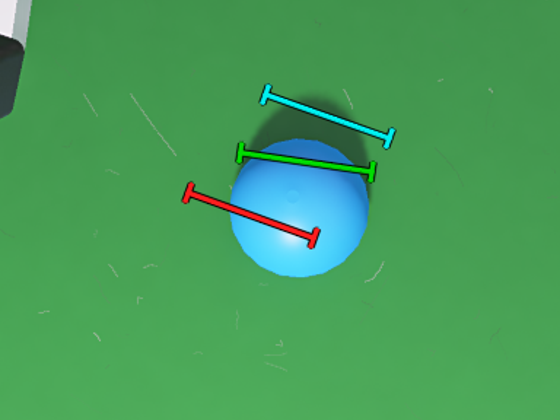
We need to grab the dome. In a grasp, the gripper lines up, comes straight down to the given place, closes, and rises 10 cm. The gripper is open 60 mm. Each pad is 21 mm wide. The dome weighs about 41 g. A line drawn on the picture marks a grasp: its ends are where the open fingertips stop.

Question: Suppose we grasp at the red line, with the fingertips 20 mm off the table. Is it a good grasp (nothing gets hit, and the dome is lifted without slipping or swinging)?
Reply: No
